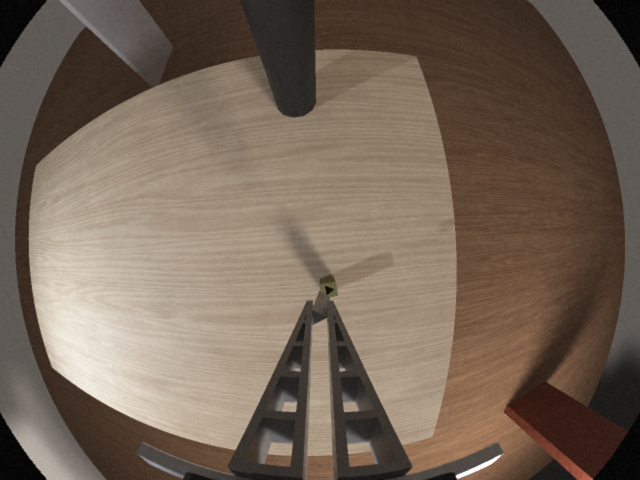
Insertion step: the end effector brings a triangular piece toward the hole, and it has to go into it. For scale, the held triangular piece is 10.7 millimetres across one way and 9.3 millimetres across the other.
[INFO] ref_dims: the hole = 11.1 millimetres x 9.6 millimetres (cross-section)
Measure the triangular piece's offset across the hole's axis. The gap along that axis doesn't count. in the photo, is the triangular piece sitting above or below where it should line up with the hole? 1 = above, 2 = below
1

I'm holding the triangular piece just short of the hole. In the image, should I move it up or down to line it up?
down

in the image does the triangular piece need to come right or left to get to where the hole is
right

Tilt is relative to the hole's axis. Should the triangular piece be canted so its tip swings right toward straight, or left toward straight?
Left

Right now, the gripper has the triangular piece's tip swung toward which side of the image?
Right

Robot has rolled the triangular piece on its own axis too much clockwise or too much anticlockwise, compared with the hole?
clockwise

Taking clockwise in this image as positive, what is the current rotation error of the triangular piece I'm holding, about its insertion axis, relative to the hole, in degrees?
+10°

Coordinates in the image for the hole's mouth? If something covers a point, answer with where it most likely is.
(328, 290)

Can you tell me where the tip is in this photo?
(323, 296)

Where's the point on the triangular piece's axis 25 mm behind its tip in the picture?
(320, 303)

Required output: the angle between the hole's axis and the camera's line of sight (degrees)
12

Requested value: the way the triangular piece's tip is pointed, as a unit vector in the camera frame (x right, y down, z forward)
[0.08, 0.02, 1.00]

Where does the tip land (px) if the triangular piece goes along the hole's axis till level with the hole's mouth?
(322, 288)

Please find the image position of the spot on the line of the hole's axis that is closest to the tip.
(330, 298)

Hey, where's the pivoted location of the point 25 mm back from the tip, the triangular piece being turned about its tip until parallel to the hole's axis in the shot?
(323, 304)
